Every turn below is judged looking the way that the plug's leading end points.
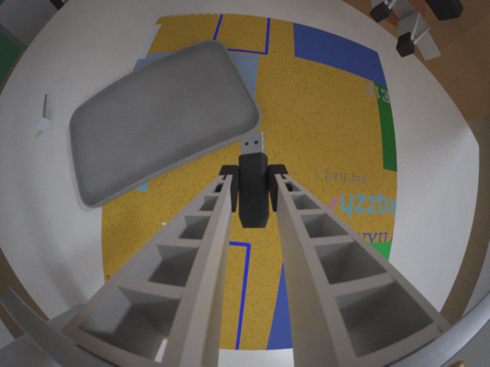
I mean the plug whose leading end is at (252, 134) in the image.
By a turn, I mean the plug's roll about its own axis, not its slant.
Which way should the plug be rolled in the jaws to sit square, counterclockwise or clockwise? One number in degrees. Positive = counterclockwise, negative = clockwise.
-20

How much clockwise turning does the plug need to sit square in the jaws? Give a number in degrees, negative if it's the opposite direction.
20
